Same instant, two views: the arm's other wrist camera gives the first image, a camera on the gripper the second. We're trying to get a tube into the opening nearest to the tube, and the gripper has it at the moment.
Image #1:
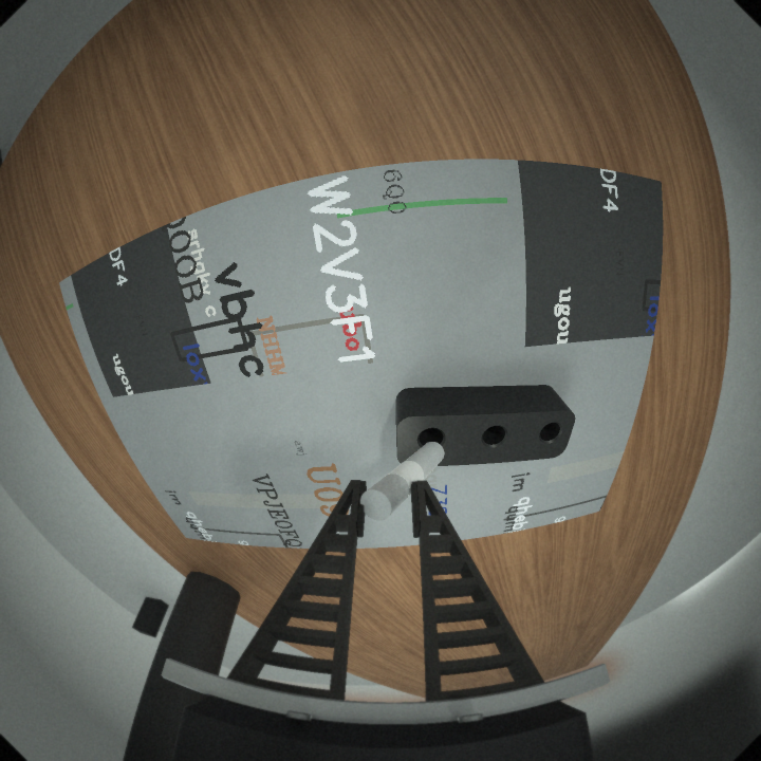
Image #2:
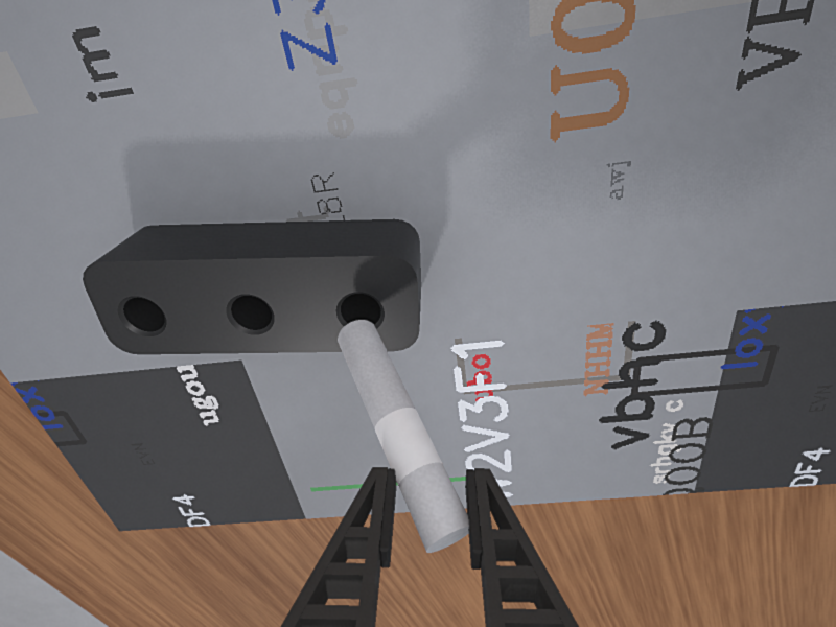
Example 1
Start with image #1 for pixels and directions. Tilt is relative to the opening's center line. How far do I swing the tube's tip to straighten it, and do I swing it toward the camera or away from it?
25.7°, toward the camera
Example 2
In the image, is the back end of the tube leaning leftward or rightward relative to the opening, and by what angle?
Leftward, 20.5°
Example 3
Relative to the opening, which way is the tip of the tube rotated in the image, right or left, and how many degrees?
Right, 20.5 degrees
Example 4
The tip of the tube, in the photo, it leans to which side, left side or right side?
right
